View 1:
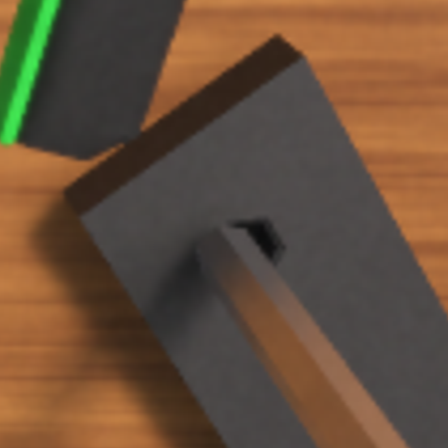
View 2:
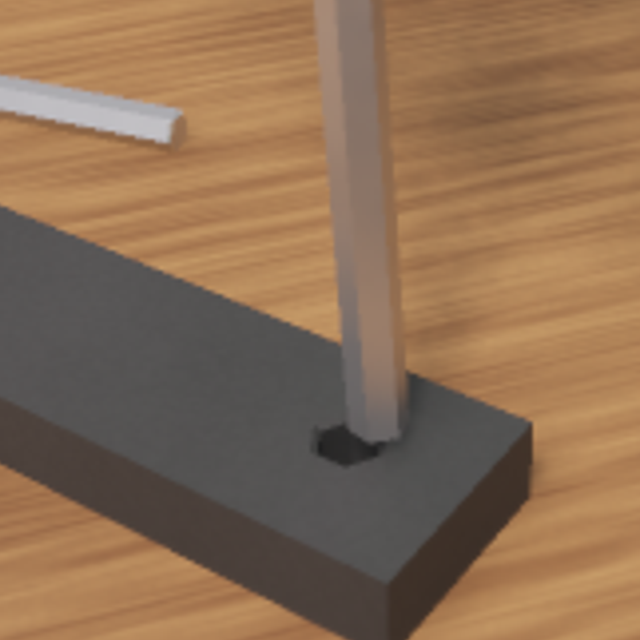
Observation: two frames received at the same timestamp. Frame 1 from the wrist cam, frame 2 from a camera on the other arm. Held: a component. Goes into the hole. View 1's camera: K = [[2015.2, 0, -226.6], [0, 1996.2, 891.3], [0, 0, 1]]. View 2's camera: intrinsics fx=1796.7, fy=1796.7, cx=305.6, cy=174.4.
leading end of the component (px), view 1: (222, 250)
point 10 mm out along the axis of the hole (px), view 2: (344, 330)
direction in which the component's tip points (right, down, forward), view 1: [-0.09, -0.62, 0.78]
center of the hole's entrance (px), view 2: (348, 438)
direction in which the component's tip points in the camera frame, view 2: [0.08, 0.87, 0.49]

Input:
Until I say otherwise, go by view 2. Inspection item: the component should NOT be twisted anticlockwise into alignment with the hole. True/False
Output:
False

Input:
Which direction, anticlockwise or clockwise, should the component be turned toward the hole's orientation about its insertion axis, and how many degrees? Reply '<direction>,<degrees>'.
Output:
anticlockwise,16
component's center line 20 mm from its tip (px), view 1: (297, 356)
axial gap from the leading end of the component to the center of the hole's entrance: 0.9 mm
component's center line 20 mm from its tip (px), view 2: (362, 191)

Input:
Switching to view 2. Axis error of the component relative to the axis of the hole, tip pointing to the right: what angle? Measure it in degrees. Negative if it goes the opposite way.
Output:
+2

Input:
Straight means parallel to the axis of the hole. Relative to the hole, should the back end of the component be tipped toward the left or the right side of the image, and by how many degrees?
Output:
Toward the right side, 2 degrees
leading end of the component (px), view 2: (379, 427)
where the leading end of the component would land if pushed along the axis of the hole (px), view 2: (379, 437)

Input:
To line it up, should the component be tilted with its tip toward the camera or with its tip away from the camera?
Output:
Tilt it 3° with its tip away from the camera.
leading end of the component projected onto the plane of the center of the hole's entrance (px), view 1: (219, 246)
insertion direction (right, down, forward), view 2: [0.04, 0.84, 0.54]
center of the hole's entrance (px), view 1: (246, 254)

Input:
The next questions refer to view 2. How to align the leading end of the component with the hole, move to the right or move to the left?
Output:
left

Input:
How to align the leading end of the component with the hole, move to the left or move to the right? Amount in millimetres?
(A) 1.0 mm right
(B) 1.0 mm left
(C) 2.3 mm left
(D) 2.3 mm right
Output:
C

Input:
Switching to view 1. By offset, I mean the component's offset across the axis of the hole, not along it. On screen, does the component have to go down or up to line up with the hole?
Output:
Down

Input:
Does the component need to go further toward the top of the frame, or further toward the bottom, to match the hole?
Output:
Further toward the bottom
